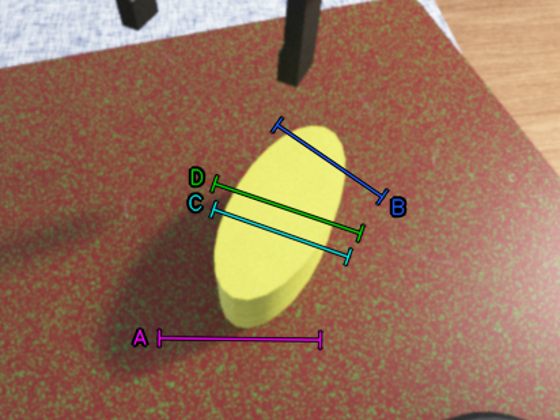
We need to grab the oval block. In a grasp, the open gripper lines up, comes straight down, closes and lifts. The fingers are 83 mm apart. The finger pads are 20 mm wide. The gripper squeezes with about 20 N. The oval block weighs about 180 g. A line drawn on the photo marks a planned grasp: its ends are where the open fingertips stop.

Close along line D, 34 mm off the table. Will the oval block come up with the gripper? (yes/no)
yes
